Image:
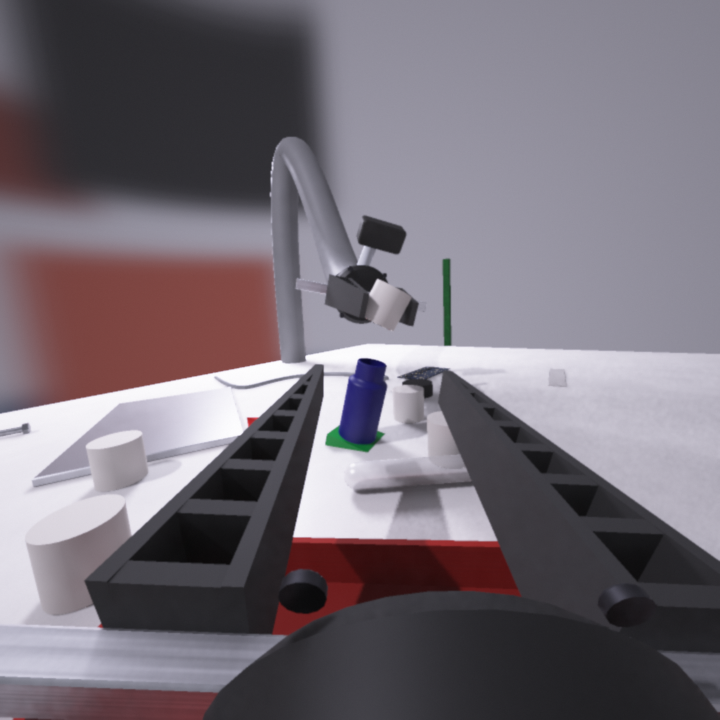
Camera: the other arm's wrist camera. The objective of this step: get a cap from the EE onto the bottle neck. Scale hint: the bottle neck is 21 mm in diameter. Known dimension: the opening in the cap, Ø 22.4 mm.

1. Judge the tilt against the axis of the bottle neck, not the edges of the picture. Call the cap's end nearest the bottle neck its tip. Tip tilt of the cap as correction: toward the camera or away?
As correction, the tip should be tilted 4.3° away from the camera.

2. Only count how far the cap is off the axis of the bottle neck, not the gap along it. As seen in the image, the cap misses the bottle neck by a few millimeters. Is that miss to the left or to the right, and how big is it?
To the left, 2.6 mm

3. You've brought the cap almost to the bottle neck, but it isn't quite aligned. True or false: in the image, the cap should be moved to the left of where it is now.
False

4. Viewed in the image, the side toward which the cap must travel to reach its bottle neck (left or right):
Right

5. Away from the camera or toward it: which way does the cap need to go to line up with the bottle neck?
toward

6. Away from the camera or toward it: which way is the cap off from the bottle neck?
away

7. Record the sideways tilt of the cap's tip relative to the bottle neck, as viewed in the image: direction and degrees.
Left, 15.8°

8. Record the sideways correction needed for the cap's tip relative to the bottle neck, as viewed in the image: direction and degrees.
Right, 15.8°
